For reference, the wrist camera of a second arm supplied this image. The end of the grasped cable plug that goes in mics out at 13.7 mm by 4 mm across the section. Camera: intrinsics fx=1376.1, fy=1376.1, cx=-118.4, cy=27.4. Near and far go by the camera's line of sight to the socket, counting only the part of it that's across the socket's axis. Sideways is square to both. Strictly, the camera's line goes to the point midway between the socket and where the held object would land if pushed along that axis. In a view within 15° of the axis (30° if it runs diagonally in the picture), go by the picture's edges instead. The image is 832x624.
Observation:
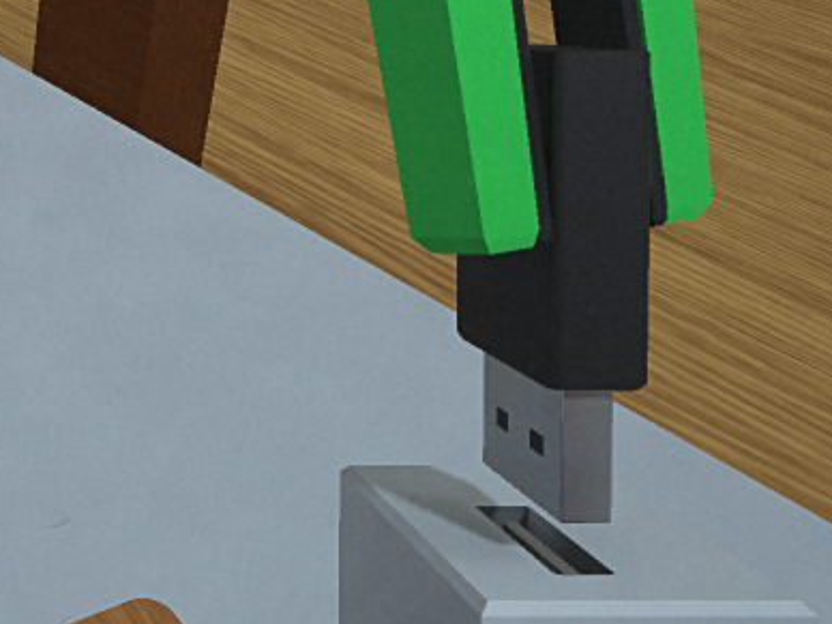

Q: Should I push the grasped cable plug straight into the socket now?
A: Yes. It's lined up and straight, so push it straight in.
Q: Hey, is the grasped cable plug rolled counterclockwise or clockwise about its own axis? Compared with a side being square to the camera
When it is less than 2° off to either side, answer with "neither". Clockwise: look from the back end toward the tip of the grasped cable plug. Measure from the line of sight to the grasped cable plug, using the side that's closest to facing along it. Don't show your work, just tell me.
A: counterclockwise
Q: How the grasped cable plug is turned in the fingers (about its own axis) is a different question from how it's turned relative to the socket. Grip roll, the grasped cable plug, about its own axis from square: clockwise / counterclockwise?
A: clockwise
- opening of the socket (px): [540, 538]
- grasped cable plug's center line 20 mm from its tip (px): [546, 245]
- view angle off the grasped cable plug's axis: 72°
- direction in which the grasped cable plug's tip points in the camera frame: [0.00, 1.00, 0.02]
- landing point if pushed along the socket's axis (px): [542, 538]
